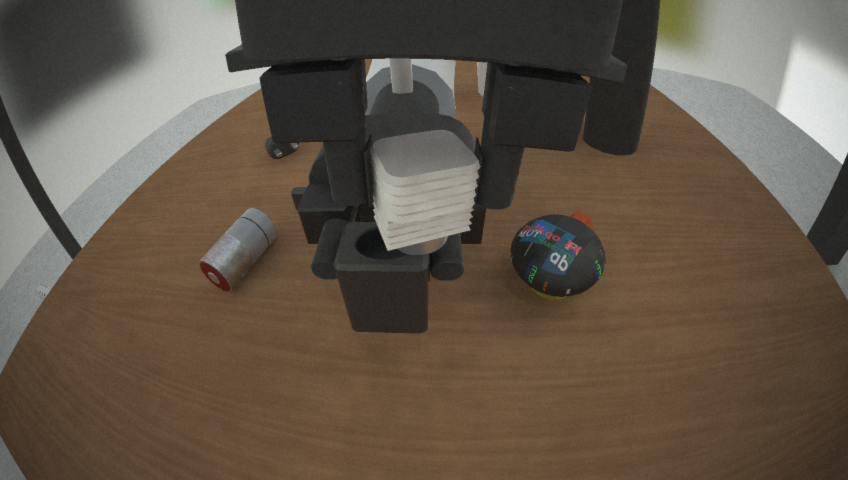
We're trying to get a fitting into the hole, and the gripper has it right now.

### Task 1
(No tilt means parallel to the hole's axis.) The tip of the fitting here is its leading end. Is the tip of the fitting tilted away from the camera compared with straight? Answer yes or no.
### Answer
yes
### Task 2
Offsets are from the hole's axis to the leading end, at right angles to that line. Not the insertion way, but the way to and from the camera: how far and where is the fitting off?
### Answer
1 mm too close to the camera
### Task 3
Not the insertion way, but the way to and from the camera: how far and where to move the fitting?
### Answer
1 mm farther from the camera
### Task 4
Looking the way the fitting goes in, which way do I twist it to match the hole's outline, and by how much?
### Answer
Clockwise, 21°
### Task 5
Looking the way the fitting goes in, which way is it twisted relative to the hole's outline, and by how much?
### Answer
Counterclockwise, 21°
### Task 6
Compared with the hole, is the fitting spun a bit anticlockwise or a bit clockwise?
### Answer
anticlockwise
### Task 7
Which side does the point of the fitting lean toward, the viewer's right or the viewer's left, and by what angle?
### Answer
The viewer's left, 2°
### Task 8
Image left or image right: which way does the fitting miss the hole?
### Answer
Image right
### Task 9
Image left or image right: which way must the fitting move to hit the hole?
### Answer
Image left
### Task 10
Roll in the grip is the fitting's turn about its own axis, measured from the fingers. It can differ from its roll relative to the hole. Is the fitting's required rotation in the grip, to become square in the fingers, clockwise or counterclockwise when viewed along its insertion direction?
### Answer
Clockwise
